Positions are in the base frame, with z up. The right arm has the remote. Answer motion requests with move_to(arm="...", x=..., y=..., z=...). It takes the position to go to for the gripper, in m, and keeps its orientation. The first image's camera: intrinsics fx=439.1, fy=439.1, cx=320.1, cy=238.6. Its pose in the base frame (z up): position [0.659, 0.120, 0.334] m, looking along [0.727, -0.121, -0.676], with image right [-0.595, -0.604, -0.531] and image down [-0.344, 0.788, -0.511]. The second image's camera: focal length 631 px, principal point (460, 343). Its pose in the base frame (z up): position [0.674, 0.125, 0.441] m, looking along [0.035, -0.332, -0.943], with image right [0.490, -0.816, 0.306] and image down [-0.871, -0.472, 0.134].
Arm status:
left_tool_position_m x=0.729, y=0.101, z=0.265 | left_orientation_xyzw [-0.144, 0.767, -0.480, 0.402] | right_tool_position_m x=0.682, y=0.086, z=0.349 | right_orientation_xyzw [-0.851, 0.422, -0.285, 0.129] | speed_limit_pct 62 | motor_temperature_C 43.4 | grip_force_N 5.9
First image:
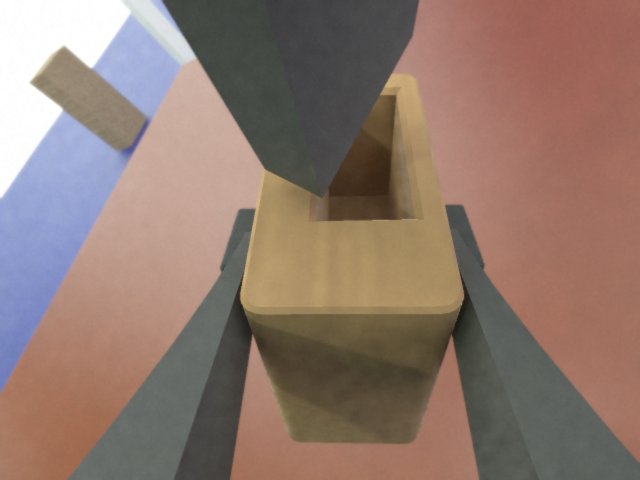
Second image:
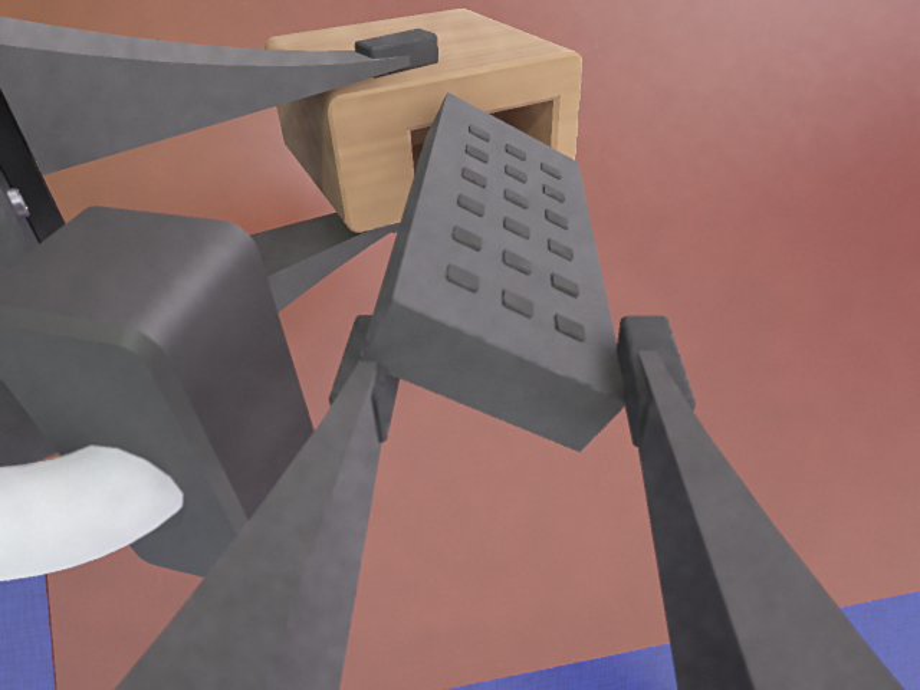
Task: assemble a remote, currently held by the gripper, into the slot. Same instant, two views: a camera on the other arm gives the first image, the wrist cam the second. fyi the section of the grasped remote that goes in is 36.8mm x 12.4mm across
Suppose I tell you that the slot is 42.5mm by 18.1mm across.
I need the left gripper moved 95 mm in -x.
move_to(arm="left", x=0.634, y=0.101, z=0.265)

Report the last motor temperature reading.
43.4 C
